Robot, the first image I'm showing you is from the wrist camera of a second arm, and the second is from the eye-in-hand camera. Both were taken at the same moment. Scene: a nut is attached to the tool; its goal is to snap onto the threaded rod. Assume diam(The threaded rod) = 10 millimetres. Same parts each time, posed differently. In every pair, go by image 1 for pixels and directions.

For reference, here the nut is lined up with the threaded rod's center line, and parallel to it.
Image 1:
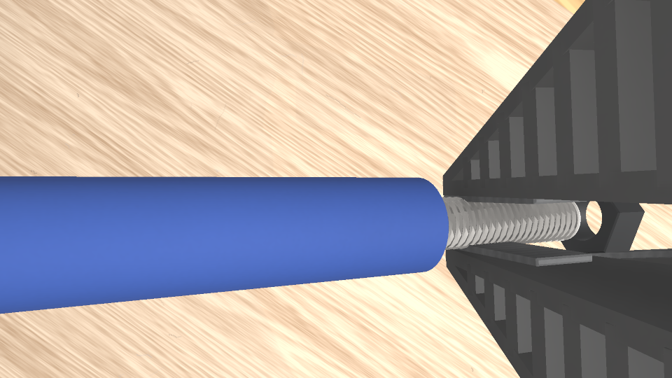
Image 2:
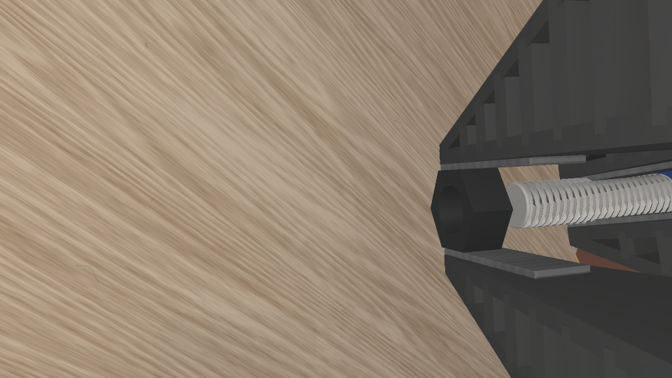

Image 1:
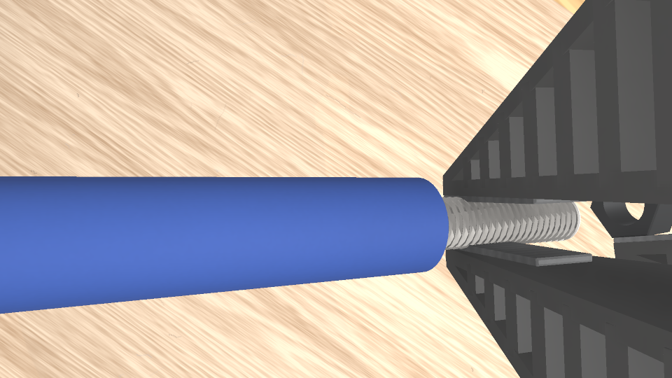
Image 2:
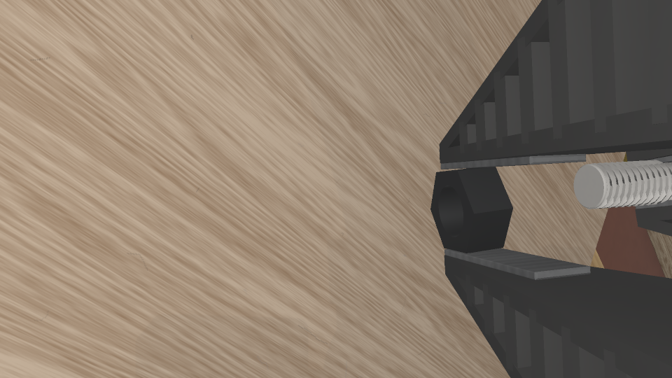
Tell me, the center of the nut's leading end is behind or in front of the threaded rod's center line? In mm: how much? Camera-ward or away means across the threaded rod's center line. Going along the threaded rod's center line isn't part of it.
1.6 mm behind
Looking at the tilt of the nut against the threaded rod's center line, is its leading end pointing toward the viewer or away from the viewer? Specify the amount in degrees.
0 degrees

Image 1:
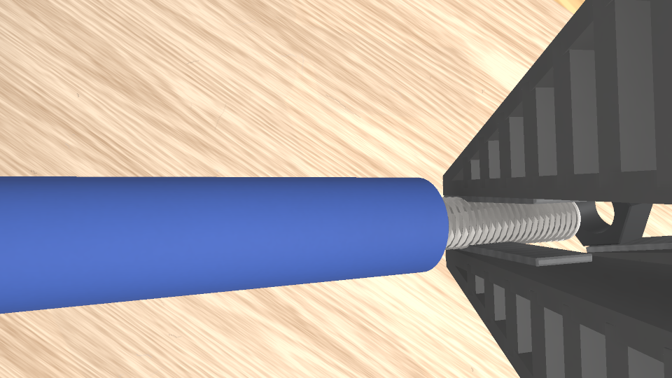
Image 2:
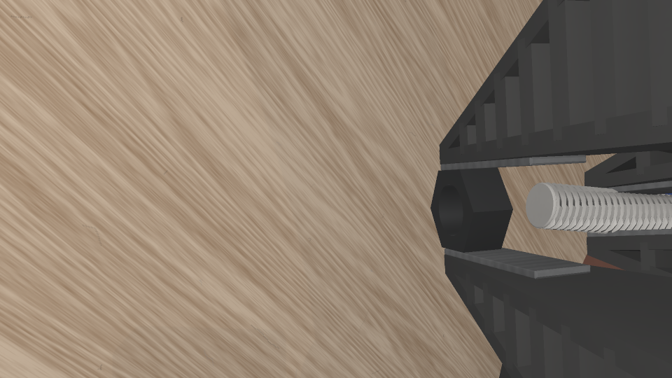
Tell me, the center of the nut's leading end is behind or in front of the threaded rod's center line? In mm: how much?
1.0 mm behind
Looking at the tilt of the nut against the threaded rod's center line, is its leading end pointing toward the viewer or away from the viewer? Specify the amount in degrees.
1 degree toward
